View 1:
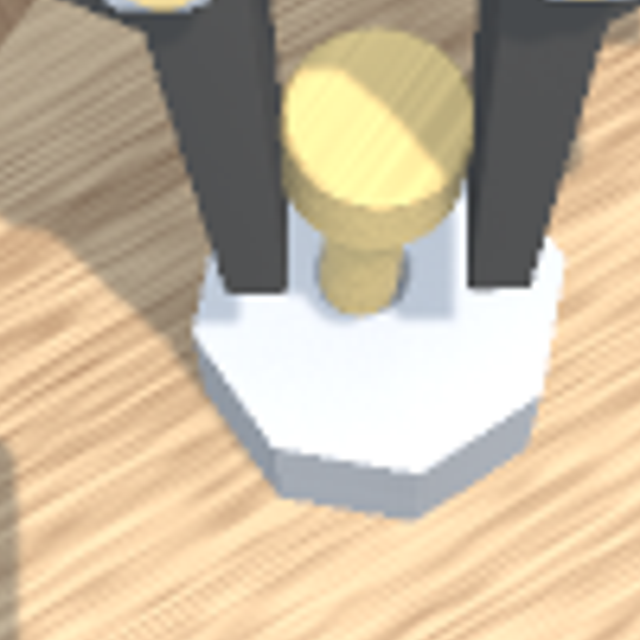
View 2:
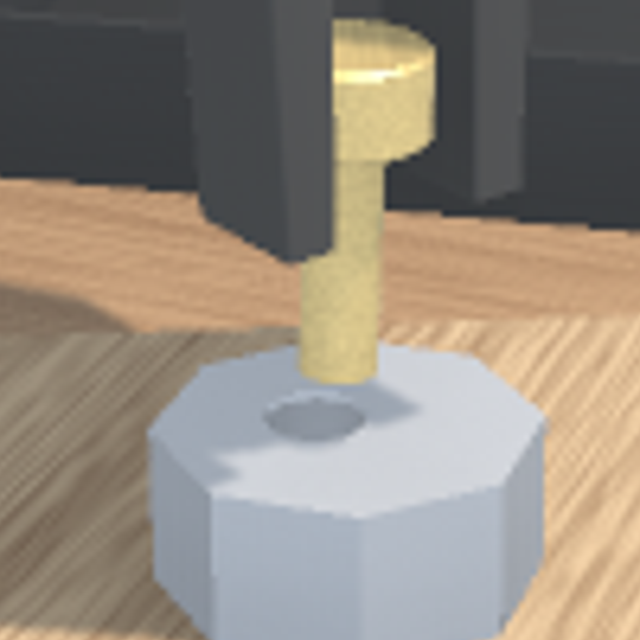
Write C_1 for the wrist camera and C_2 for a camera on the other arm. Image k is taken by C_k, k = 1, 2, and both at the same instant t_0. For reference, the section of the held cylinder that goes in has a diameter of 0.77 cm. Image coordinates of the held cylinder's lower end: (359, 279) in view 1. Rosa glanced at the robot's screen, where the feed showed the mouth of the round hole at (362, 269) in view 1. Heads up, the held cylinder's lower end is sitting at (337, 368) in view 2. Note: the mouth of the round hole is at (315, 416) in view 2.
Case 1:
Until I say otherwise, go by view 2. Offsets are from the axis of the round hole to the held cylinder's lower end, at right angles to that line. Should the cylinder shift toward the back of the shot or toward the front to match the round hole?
Toward the back
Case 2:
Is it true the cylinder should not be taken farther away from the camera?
No
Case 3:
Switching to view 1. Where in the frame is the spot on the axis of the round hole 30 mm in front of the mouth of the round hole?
(364, 126)
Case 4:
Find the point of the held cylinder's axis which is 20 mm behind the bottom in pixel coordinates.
(370, 185)
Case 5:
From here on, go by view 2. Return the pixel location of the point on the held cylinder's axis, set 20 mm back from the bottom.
(343, 174)
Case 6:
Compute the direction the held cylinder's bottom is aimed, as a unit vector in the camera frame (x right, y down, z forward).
[-0.02, 0.90, 0.43]
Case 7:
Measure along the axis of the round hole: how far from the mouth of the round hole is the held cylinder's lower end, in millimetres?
7.1 mm
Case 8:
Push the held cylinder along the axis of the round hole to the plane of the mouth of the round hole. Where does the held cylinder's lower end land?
(338, 433)
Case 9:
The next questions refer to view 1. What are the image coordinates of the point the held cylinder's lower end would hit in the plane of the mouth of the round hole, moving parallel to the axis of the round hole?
(358, 308)
